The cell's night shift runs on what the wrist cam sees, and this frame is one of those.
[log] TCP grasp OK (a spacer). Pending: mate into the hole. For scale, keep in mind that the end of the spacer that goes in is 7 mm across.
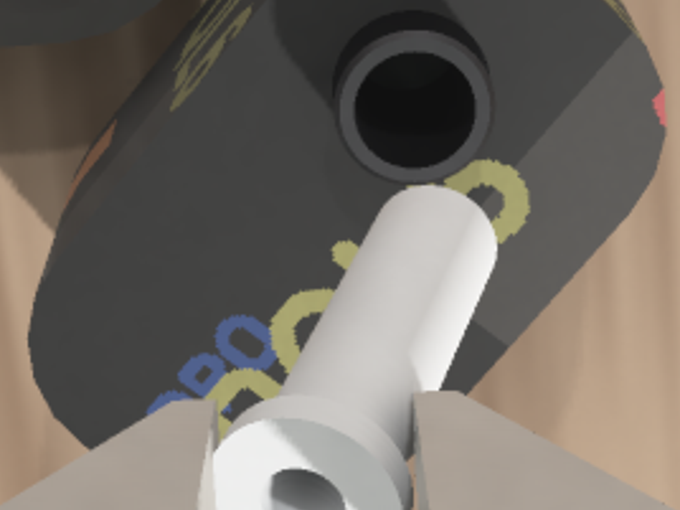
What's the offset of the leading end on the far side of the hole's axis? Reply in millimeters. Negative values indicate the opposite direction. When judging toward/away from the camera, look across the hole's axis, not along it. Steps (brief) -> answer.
Leading end at (435, 241), hole at (414, 110)
Gap along the axis ≈ 26.3 mm
Pushed straight in, it lands at (415, 107)
Its miss has a component of 3.2 px to the near side
Scale that way ≈ 14.37 px/mm
Offset = 3.2 / 14.37 = 0.2 mm
=> -0.2

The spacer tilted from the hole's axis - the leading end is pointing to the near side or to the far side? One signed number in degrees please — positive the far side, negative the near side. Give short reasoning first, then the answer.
Leading end at (435, 241)
20 mm back along its center line: (339, 433)
If it were straight, that would be at (456, 386)
The difference has a component of 39.0 px to the far side
At about 19.25 px/mm, that's 39.0 / 19.25 = 2.0 mm
Its back end leans asin(2.0 / 20) = 6° that way, so its leading end points to the near side
=> -6

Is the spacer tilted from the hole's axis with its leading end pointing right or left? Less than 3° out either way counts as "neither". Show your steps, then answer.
Leading end at (435, 241)
20 mm back along its center line: (339, 433)
If it were straight, that would be at (456, 386)
The difference has a component of 124.1 px left
At about 21.05 px/mm, that's 124.1 / 21.05 = 5.9 mm
Its back end leans asin(5.9 / 20) = 17° that way, so its leading end points right
=> Right

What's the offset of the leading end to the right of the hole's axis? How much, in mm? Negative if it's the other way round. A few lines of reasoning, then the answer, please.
Leading end at (435, 241), hole at (414, 110)
Gap along the axis ≈ 26.3 mm
Pushed straight in, it lands at (415, 107)
Its miss has a component of 0.7 px right
Scale that way ≈ 15.03 px/mm
Offset = 0.7 / 15.03 = 0.0 mm
=> 0.0
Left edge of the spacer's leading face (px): (374, 242)
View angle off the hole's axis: 17°
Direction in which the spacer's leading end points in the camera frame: [0.30, -0.46, 0.84]
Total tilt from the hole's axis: 18°
